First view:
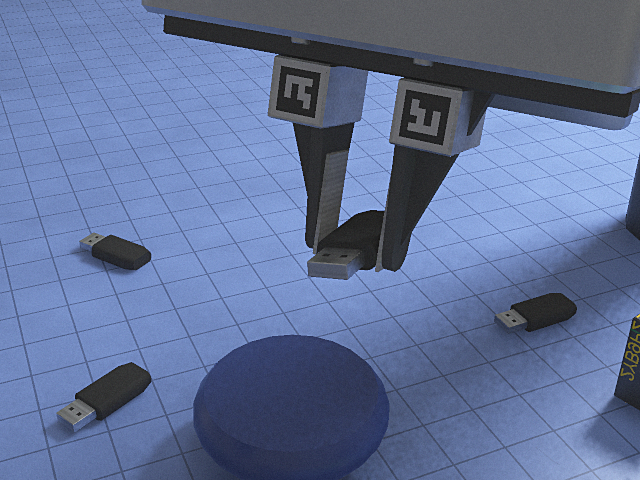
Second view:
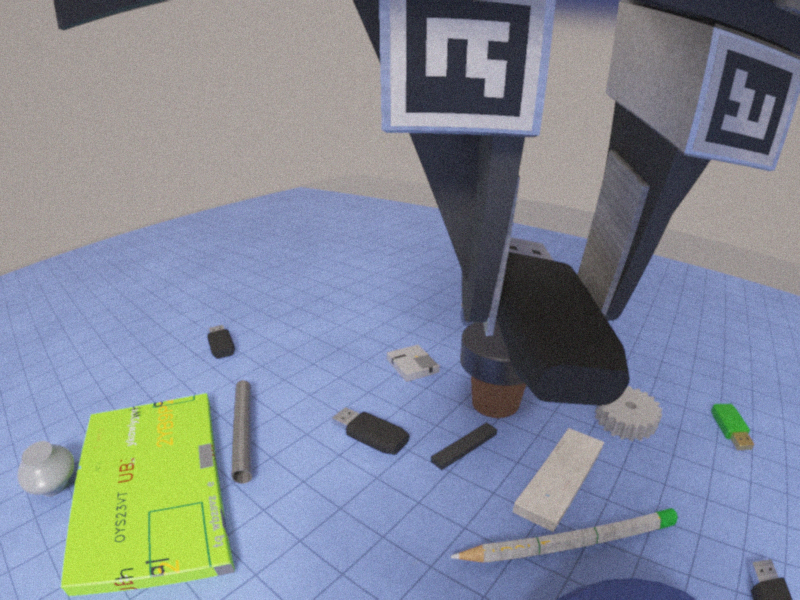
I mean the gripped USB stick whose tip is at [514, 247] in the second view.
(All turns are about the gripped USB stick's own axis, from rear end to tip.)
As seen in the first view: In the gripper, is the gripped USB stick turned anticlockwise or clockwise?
anticlockwise
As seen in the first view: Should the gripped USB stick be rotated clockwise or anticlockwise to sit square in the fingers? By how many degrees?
clockwise, 11°
